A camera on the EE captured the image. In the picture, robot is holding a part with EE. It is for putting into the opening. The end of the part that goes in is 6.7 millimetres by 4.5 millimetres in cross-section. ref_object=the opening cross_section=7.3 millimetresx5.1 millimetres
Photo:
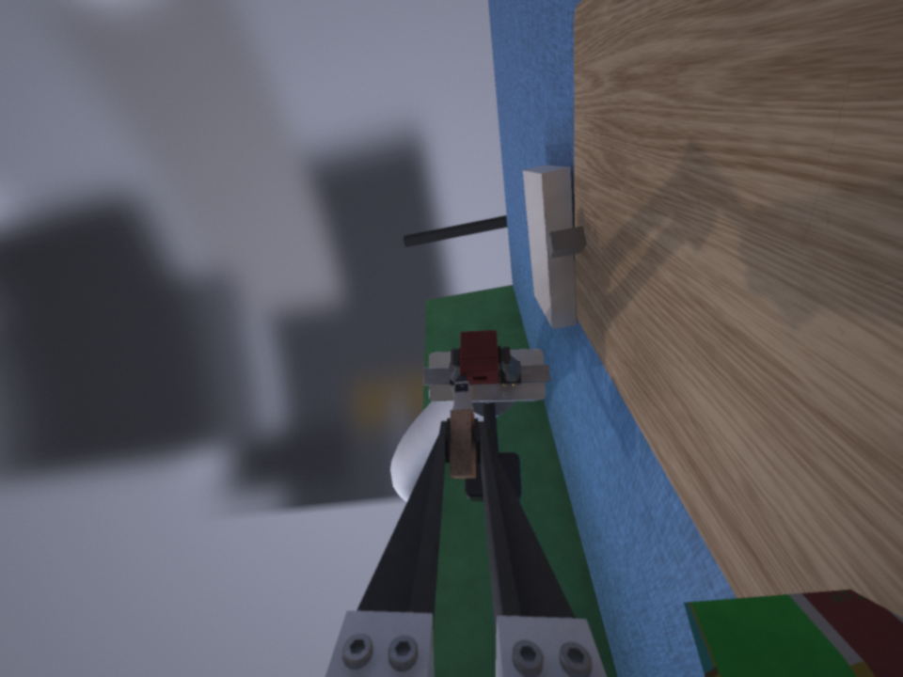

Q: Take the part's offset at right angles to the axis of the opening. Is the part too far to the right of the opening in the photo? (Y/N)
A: N
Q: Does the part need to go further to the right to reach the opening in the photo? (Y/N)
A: Y
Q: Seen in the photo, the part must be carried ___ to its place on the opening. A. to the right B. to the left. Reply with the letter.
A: A
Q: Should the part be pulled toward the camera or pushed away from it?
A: pushed
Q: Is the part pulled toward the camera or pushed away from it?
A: pulled
